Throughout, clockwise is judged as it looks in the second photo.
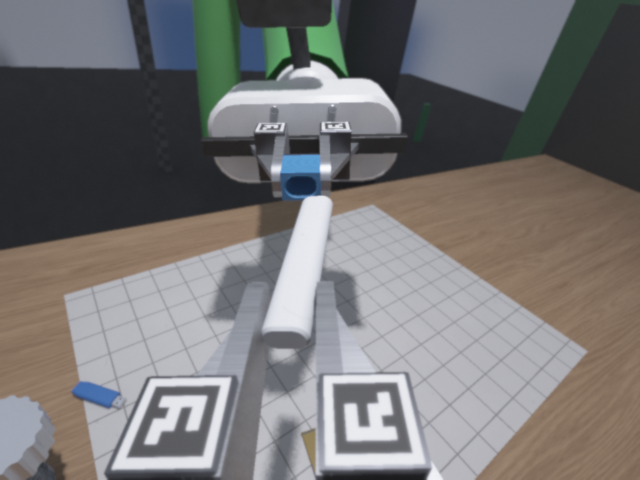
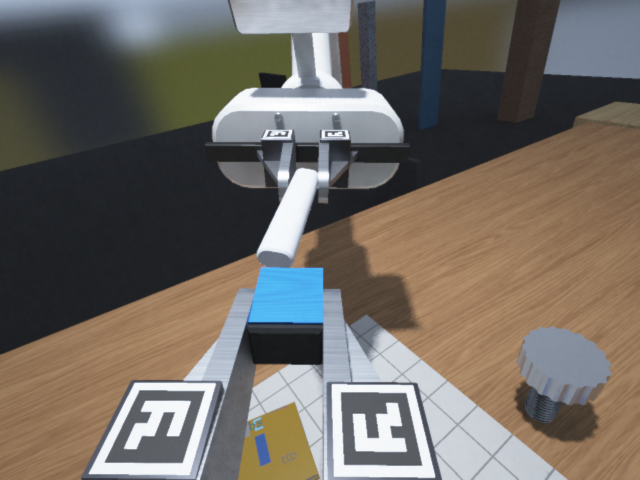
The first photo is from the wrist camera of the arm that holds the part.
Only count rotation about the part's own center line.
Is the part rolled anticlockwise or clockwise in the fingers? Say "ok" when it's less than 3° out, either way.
Clockwise
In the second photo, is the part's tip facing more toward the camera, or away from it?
Toward
